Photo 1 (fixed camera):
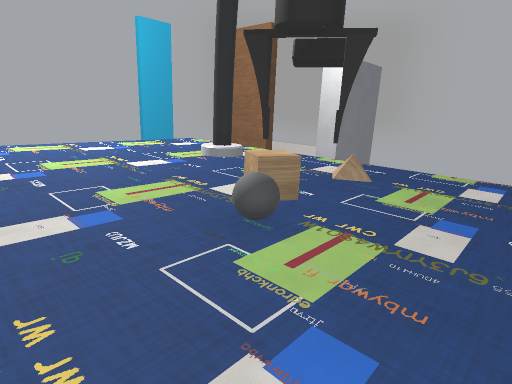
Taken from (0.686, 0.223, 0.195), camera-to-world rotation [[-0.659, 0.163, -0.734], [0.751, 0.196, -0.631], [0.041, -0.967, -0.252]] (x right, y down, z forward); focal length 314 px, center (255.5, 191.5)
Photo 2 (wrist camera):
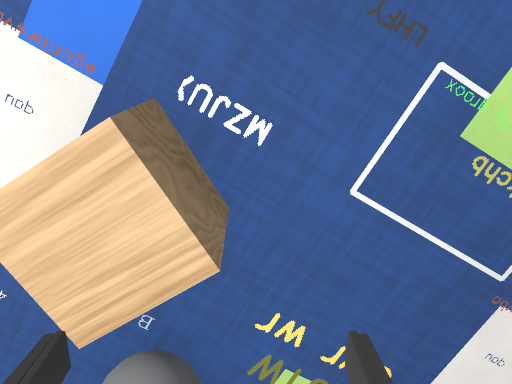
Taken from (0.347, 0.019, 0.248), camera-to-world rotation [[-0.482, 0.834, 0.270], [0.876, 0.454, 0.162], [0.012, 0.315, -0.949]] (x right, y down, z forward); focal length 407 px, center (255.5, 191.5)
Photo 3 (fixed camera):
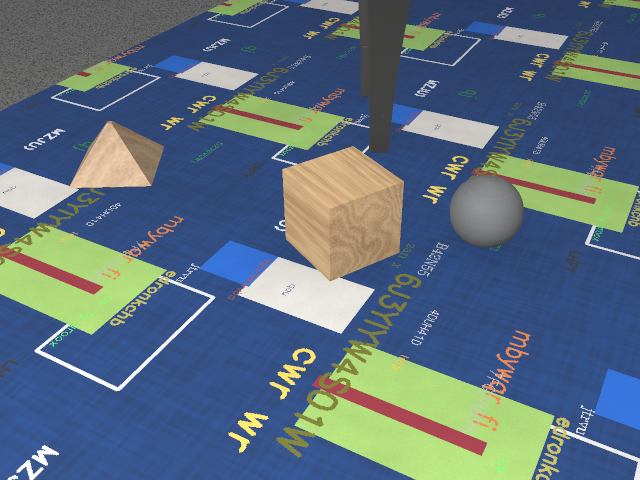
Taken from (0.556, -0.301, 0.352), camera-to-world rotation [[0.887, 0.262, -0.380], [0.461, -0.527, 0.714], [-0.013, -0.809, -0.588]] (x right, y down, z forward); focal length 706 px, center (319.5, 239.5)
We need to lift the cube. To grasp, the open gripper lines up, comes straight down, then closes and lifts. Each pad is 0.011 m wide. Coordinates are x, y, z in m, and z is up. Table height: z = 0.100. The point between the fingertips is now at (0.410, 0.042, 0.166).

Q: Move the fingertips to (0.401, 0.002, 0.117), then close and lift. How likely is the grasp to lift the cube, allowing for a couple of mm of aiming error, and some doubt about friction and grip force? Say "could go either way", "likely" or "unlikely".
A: could go either way
